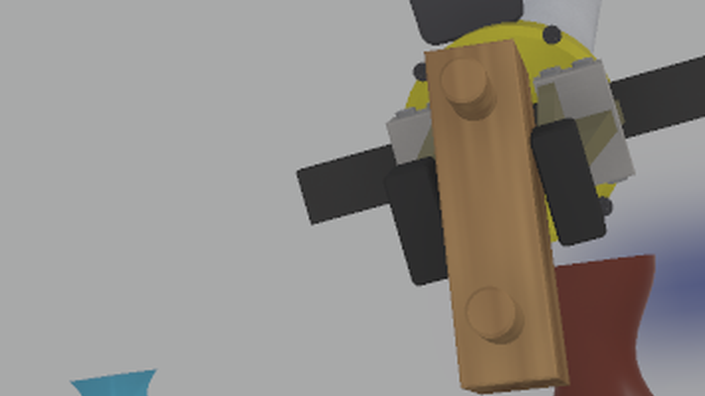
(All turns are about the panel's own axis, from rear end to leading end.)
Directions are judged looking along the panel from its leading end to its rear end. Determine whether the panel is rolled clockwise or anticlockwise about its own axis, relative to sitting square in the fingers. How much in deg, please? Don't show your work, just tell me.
8 deg clockwise
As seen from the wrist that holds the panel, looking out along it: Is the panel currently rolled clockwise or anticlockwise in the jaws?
anticlockwise
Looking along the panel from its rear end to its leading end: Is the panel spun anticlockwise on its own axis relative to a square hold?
yes
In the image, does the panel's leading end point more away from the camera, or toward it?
toward
